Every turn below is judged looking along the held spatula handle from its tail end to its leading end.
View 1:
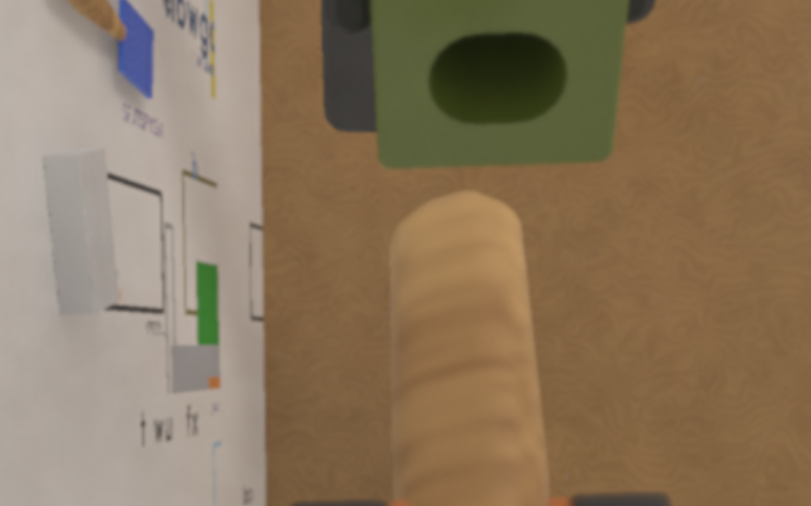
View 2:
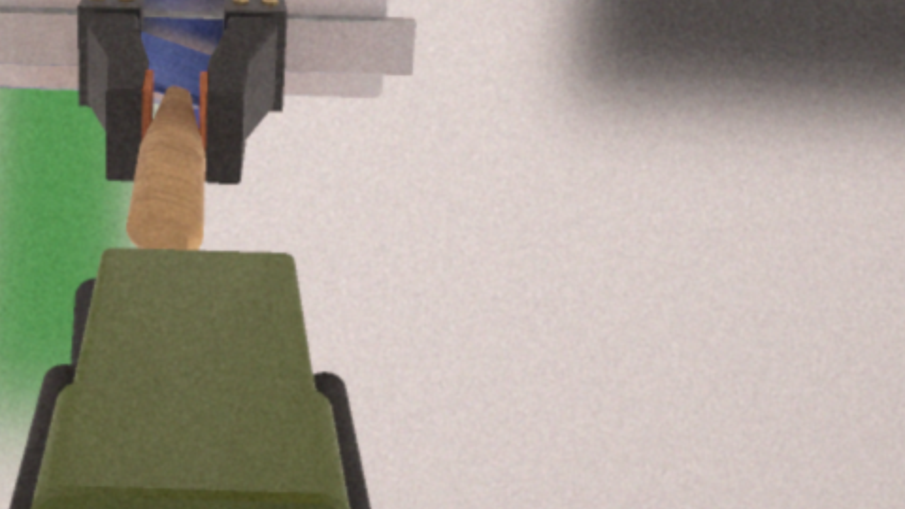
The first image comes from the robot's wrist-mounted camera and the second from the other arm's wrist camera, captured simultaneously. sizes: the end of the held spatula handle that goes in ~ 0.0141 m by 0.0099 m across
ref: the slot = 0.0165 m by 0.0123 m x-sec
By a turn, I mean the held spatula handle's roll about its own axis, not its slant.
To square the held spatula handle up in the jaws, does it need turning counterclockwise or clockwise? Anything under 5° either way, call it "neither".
clockwise

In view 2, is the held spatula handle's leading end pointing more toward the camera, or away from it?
toward

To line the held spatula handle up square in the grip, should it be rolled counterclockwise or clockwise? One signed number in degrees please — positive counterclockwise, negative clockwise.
-18
